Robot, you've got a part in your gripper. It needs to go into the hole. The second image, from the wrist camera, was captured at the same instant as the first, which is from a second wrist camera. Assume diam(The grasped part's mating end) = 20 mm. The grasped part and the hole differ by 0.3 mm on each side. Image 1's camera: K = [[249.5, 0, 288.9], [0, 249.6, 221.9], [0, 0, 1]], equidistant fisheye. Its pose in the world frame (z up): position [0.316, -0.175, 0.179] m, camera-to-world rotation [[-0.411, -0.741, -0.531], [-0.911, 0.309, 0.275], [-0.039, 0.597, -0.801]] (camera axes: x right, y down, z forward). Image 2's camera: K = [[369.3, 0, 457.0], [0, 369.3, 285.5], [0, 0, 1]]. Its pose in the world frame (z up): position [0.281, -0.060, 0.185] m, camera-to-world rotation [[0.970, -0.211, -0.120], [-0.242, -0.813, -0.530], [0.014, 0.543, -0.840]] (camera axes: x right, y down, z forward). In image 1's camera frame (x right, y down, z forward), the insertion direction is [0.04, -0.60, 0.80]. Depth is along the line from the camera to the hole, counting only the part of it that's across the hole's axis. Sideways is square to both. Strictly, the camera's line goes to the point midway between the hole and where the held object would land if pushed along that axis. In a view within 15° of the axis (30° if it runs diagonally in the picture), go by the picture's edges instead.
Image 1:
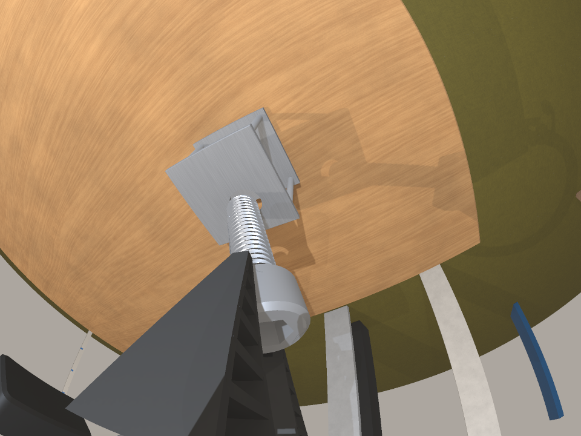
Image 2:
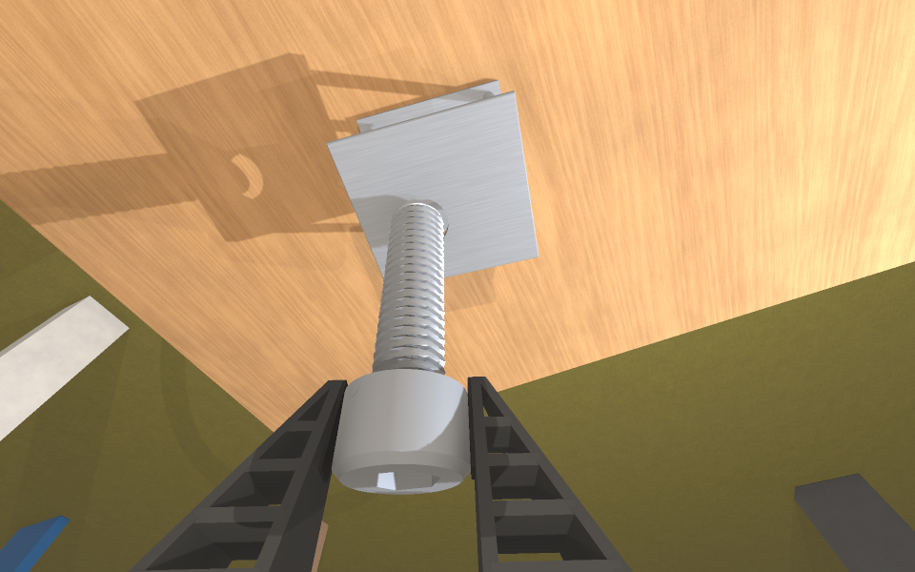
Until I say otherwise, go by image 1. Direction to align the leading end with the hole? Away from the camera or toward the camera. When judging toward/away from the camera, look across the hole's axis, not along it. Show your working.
Image 1: leading end at [242, 208], hole at [245, 203]
Image 2: leading end at [417, 222], hole at [421, 223]
Let g be the gap along the axis, d the offset away from image 1's camera, and s the offset to the right in image 1
s ≈ -0.9 mm
In image 1 it looks 3.3 mm out along the axis: 0.57 g + 0.82 d = 3.3
In image 2 it looks -1.7 mm across the axis (right is positive): -0.94 d - 0.35 s = -1.7
Solving: g = 2.7 mm, d = 2.1 mm
Answer: Toward
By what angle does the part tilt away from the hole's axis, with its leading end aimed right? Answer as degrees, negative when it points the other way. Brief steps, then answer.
Leading end at [242, 208]
50 mm back along its center line: [252, 262]
If it were straight, that would be at [222, 269]
The difference has a component of 25.9 px right
At about 2.2 px/mm, that's 25.9 / 2.2 = 11.8 mm
Its tail end leans asin(11.8 / 50) = 14° that way, so its leading end points left
Answer: -14
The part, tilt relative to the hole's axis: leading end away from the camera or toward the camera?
Away
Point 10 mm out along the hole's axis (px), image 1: [242, 213]
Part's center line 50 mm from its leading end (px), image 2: [410, 334]
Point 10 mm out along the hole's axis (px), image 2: [420, 234]
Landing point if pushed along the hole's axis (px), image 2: [418, 219]
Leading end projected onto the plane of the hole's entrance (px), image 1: [243, 206]
